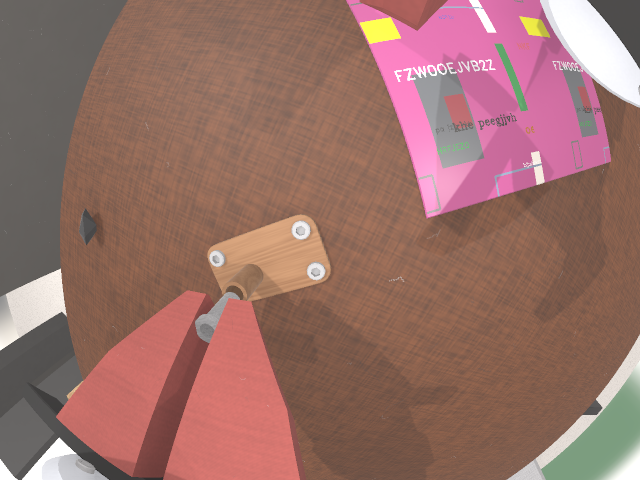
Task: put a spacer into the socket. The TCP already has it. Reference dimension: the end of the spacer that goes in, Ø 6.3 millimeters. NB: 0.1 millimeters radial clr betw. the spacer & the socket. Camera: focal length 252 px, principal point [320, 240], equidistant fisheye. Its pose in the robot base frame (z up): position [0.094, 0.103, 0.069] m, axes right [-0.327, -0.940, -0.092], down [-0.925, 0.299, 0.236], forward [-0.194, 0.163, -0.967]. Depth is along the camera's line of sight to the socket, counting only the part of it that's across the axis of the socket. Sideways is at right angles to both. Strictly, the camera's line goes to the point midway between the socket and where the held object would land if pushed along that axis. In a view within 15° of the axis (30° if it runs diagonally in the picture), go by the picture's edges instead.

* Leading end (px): [231, 300]
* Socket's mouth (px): [234, 294]
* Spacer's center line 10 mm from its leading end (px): [219, 316]
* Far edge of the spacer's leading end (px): [227, 306]
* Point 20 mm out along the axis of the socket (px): [206, 325]
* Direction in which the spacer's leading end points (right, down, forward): [0.08, -0.26, 0.96]
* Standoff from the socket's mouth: 2 mm
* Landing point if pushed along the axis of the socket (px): [234, 297]
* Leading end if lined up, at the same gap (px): [231, 297]
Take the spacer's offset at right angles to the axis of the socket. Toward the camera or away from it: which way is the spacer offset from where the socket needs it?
Away
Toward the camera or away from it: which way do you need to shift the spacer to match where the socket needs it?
Toward
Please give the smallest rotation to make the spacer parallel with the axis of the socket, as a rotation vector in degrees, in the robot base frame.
[0, 2, 0]
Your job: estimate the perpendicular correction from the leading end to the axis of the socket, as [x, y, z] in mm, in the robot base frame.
[1.0, -0.4, 0.0]
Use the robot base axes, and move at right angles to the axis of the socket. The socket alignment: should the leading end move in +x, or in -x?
+x
